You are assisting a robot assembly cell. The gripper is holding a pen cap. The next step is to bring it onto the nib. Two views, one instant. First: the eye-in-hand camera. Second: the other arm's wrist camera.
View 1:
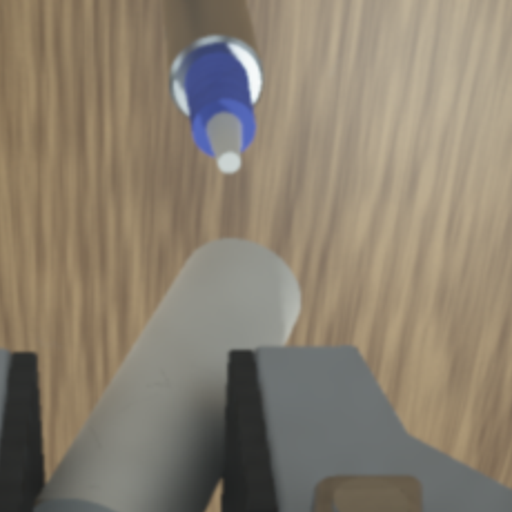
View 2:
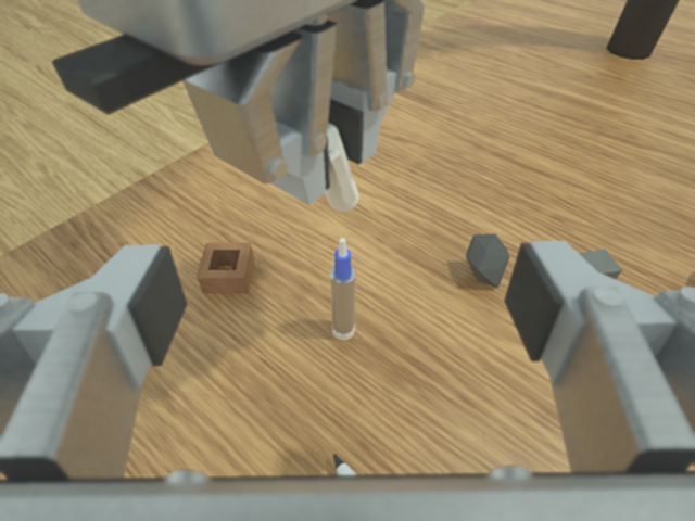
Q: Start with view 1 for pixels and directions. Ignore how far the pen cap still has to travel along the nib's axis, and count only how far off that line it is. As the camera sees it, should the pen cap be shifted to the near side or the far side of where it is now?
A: the near side
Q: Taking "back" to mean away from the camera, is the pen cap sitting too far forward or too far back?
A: too far back
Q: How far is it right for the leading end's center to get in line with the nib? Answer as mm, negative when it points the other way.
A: 1
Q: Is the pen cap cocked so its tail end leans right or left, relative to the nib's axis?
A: Left
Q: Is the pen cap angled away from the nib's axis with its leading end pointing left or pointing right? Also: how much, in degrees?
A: 21.7° right
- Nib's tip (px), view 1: (229, 162)
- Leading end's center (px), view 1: (241, 290)
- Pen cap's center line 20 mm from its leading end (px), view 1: (169, 420)
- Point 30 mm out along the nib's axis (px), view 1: (253, 313)
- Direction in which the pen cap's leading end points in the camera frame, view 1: [0.36, -0.60, 0.72]
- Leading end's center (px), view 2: (343, 198)
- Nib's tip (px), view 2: (342, 240)
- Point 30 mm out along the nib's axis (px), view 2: (342, 184)
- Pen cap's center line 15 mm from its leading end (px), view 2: (335, 176)
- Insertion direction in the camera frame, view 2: [0.00, 0.66, 0.76]
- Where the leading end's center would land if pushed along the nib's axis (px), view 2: (344, 242)
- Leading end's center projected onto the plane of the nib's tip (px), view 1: (224, 173)
